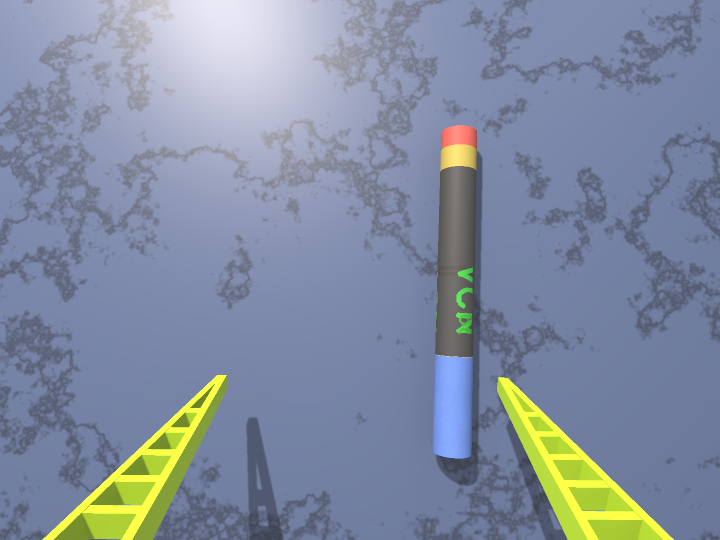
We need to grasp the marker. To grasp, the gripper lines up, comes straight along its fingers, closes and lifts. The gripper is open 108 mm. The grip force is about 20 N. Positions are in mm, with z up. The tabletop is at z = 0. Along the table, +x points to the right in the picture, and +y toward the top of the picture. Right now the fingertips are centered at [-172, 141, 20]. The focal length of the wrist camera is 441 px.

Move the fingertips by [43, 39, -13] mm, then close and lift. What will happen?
It's held firmly, and lifts cleanly.

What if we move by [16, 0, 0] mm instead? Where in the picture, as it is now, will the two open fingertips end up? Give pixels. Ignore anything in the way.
[268, 381] and [538, 384]

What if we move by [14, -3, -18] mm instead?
[272, 382] and [517, 384]

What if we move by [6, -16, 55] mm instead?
[188, 466] and [583, 470]

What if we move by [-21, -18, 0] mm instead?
[171, 427] and [444, 431]

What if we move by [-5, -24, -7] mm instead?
[218, 437] and [482, 440]

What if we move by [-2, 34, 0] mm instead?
[225, 295] and [489, 297]
